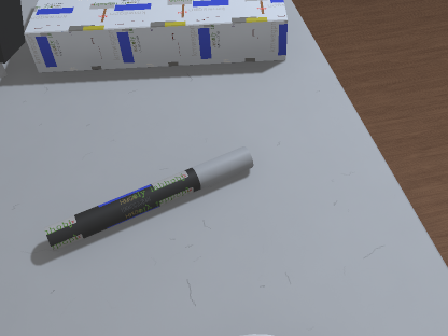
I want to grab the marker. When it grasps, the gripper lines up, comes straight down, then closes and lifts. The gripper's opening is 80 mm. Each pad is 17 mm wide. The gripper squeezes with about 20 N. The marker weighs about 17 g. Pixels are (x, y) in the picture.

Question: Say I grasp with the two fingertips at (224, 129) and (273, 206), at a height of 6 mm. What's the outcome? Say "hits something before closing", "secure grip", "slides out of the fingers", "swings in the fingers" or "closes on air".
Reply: secure grip
